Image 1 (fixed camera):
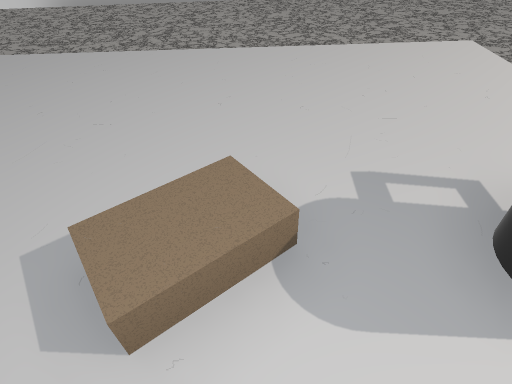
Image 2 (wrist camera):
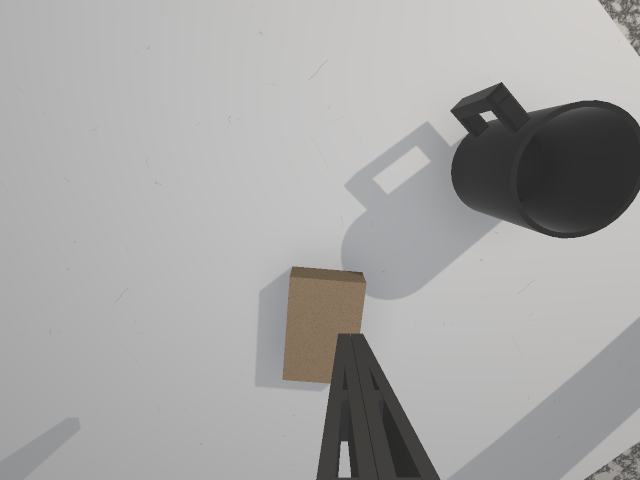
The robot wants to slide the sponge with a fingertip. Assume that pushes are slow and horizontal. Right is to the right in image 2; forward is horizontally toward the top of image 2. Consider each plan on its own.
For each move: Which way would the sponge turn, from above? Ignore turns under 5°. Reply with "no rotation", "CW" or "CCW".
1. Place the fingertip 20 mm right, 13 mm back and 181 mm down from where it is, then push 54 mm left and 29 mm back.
CCW
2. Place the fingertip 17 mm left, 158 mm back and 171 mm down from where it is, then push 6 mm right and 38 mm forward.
no rotation
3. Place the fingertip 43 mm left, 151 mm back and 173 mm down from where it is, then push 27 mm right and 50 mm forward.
no rotation
